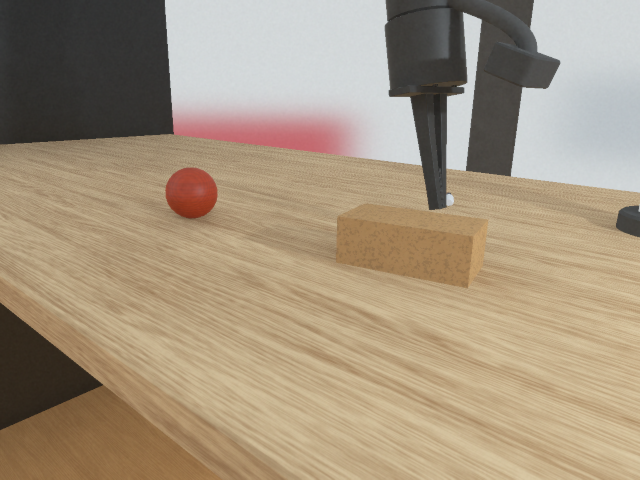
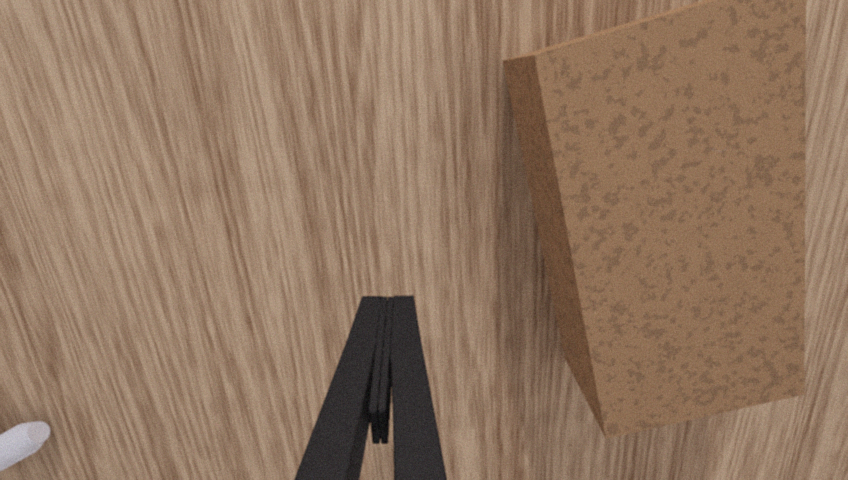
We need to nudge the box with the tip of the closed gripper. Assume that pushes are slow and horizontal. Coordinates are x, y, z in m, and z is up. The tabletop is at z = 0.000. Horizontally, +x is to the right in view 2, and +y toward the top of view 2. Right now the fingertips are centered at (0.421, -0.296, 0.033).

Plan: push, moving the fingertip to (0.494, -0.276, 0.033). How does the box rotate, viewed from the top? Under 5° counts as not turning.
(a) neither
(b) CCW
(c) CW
a

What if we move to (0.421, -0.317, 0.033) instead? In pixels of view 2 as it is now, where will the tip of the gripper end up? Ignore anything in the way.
(390, 374)

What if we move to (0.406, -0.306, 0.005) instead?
(351, 299)
